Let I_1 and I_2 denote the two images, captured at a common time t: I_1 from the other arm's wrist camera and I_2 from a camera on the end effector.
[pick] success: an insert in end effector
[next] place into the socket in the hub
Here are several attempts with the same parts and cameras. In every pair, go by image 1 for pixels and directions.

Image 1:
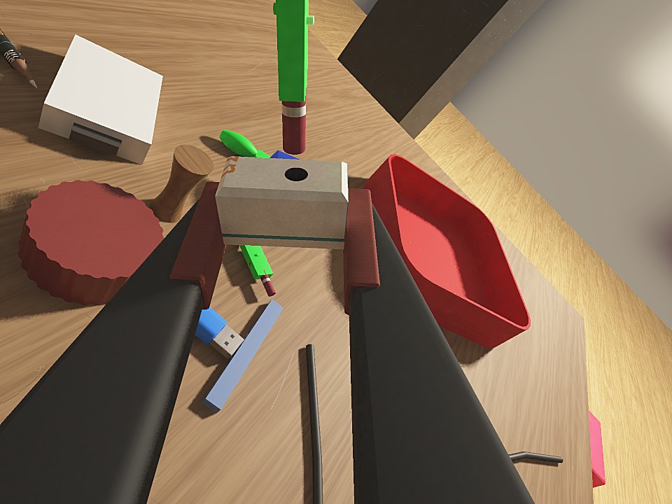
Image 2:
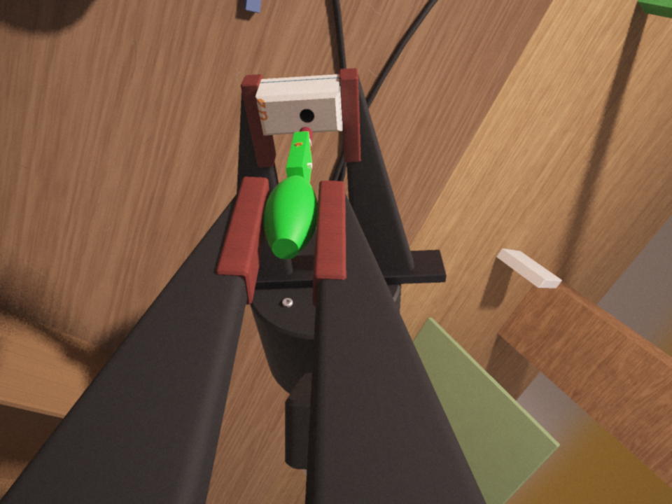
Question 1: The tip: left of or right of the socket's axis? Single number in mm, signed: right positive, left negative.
0
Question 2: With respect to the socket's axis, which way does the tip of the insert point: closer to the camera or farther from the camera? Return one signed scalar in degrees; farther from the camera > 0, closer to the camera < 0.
-5.7
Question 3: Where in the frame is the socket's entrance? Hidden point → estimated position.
(296, 174)

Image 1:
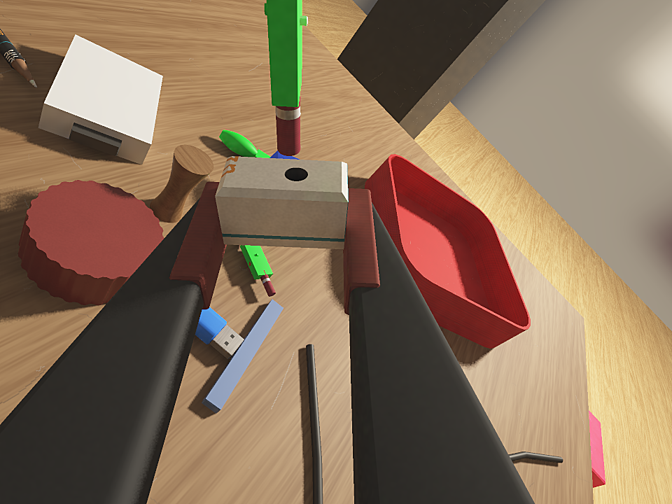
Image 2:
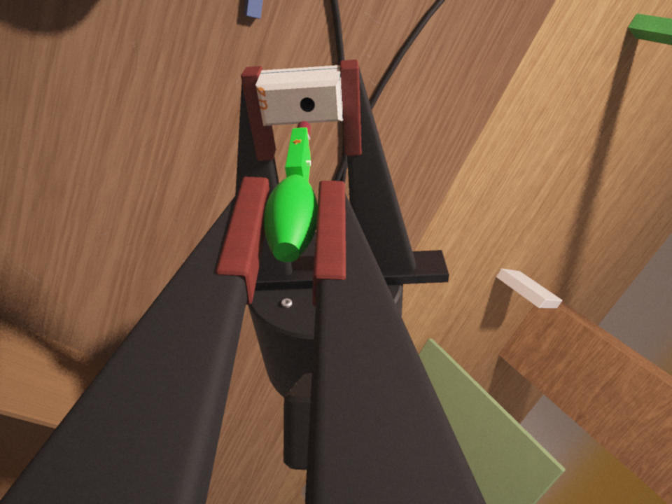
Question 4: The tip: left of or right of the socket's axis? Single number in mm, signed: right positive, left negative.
-1
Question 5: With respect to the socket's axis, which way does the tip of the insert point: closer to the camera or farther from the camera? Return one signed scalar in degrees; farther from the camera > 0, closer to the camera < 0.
0.0
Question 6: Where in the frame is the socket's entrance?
(296, 174)
